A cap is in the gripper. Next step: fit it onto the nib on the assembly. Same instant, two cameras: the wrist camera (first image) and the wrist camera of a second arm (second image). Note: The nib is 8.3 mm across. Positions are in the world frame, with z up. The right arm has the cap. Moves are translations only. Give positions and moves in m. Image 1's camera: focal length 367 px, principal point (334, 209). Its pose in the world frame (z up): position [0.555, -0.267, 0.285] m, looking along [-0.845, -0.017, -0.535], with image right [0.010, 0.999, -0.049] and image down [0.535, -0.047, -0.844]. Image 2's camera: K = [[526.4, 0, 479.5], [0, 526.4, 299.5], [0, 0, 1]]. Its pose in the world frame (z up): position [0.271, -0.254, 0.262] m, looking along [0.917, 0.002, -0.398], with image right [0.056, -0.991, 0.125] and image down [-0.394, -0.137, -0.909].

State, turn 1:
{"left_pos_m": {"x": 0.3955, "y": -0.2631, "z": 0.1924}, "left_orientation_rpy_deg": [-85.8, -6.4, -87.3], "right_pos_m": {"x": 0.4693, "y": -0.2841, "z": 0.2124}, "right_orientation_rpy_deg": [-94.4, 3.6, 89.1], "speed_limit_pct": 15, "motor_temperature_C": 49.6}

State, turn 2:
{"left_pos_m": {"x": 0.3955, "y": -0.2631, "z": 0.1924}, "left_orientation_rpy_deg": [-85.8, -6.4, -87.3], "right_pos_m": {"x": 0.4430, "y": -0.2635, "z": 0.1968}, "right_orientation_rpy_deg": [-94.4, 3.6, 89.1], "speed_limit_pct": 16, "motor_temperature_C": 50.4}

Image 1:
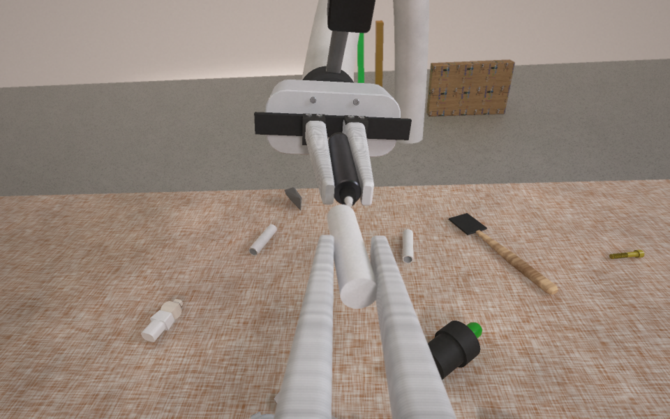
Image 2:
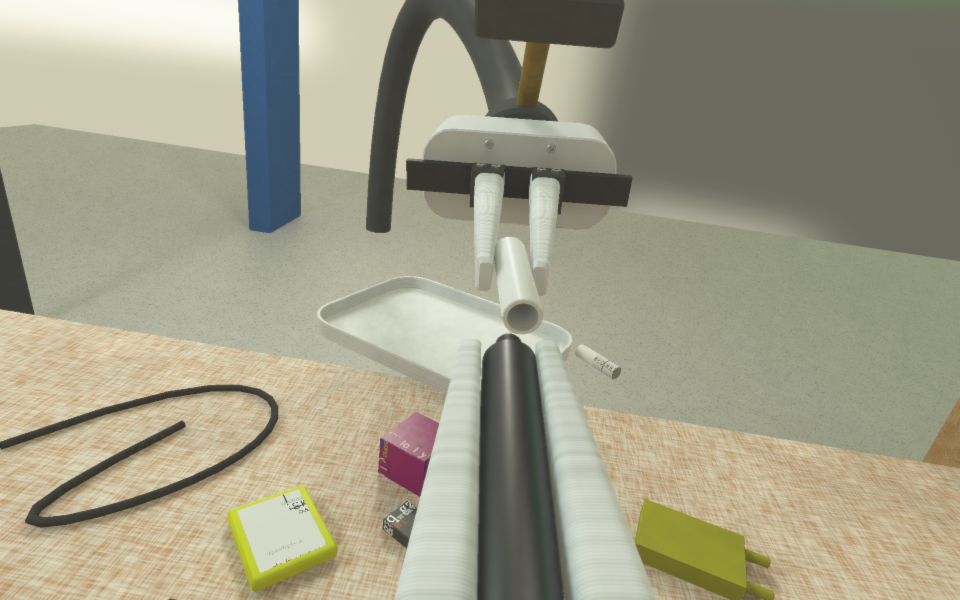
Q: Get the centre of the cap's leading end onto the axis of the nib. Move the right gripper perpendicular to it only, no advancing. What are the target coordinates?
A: {"x": 0.4428, "y": -0.2588, "z": 0.1966}

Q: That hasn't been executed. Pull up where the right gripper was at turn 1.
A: {"x": 0.4693, "y": -0.2841, "z": 0.2124}

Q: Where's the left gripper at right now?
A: {"x": 0.3955, "y": -0.2631, "z": 0.1924}
